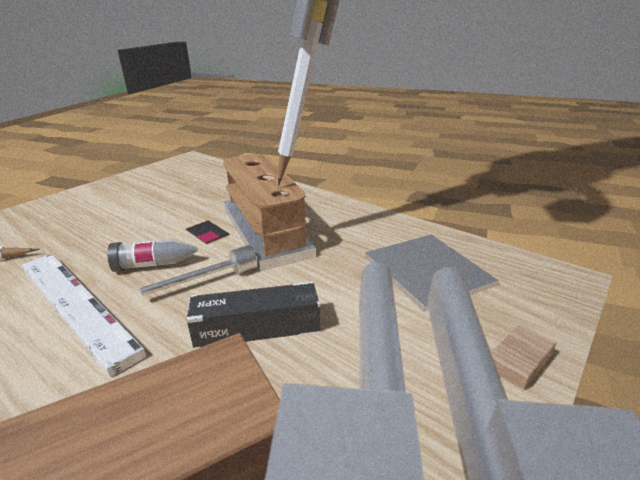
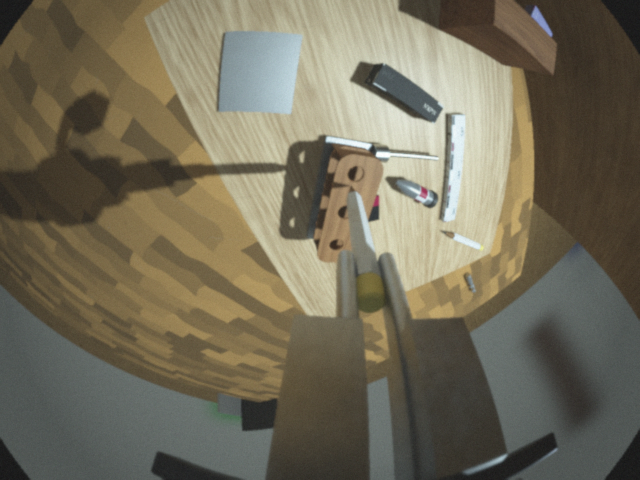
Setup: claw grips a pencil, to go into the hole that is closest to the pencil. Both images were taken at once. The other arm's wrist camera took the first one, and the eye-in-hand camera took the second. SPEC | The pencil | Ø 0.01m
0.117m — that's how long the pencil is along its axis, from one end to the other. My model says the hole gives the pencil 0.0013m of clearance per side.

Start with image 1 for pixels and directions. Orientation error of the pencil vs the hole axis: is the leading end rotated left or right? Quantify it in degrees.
15 deg left

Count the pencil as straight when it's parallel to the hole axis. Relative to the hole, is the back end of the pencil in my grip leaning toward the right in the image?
Yes

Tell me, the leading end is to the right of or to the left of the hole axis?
left

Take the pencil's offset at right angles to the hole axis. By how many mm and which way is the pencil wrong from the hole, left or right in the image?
1.4 mm left

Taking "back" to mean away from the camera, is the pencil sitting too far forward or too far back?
too far back

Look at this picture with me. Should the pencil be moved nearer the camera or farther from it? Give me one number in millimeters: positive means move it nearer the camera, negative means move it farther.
+9.8 mm
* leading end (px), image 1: (278, 185)
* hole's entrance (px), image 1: (281, 193)
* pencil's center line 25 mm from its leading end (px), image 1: (285, 151)
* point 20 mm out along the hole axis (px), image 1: (279, 165)
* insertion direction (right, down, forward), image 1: [0.01, 0.86, 0.52]
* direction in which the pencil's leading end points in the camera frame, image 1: [-0.25, 0.85, 0.47]
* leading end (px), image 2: (351, 186)
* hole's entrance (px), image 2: (355, 174)
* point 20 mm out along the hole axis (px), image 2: (364, 185)
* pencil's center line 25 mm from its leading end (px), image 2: (353, 198)
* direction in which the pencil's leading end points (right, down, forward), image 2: [0.07, -0.53, 0.84]
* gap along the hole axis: 1.7 mm
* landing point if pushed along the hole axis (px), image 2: (350, 185)
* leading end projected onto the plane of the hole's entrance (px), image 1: (278, 187)
